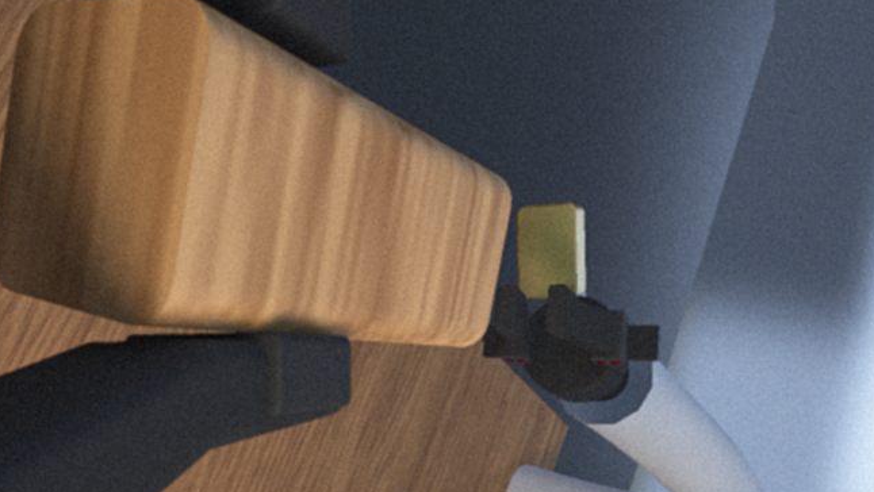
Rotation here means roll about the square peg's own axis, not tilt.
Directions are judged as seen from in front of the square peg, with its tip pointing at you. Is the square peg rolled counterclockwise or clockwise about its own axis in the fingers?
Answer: Counterclockwise
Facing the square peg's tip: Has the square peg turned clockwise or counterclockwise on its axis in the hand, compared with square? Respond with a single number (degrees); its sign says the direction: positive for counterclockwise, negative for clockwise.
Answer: 12
